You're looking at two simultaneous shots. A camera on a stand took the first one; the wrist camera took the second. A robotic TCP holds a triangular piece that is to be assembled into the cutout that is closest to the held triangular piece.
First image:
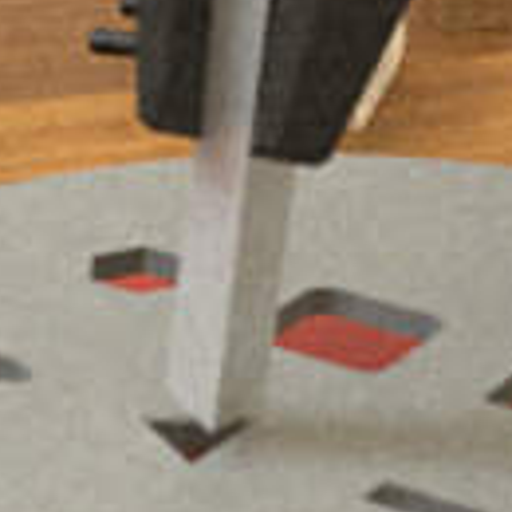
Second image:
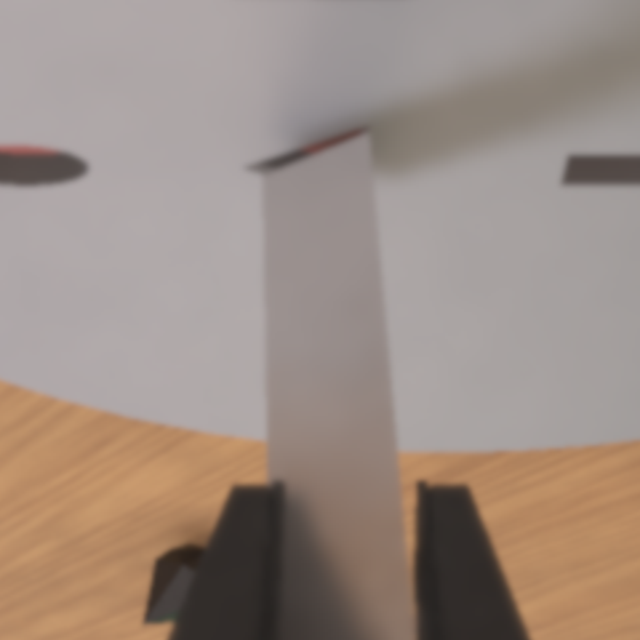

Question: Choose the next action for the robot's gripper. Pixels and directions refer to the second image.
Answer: Swing the triangular piece's rear end 4 degrees to the left and 3 degrees away from the viewer, pivoting on its tip. Move the triangular piece 1 mm to the left and 3 mm away from the viewer. Then push it straight in.
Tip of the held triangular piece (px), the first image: [213, 407]
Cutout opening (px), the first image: [194, 432]
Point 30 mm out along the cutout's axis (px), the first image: [203, 173]
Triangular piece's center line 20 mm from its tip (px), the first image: [235, 237]
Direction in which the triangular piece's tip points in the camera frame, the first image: [-0.05, 0.90, 0.43]
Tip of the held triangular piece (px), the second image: [333, 172]
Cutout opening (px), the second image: [325, 168]
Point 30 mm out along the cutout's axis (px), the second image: [318, 497]
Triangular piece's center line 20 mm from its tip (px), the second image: [346, 379]
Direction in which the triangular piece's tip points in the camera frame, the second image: [-0.06, -0.74, 0.67]
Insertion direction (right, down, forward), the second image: [0.00, -0.77, 0.64]
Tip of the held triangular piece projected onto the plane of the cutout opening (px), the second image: [333, 152]
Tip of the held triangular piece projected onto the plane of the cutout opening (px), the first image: [213, 425]
